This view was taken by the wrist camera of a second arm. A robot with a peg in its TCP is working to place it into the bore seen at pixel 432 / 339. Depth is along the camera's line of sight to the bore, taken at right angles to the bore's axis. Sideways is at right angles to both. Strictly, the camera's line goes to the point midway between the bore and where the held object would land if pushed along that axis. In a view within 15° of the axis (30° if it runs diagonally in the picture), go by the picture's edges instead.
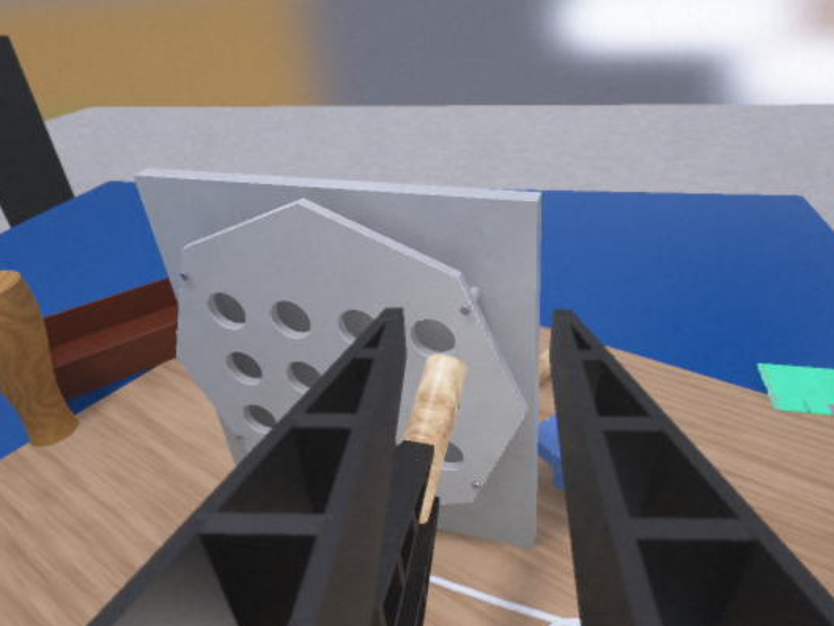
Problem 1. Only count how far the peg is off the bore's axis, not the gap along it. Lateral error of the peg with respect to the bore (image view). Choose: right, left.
Right

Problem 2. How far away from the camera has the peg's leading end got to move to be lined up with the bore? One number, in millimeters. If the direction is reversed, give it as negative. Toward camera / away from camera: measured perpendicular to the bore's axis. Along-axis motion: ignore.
14.2

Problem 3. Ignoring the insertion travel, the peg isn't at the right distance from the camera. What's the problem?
It's too close to the camera.

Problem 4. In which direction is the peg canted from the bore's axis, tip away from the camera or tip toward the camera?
toward

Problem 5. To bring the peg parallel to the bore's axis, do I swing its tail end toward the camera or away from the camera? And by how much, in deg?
toward, 30 degrees

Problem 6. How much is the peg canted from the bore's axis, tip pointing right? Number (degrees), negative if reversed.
-12

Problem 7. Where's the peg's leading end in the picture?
[448, 361]

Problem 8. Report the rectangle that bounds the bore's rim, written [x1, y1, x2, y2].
[410, 319, 454, 358]

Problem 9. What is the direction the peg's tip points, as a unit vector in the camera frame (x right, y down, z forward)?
[0.25, -0.86, 0.45]

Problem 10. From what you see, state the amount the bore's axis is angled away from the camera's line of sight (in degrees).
42 degrees

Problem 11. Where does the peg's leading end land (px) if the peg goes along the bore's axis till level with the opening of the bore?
[465, 327]
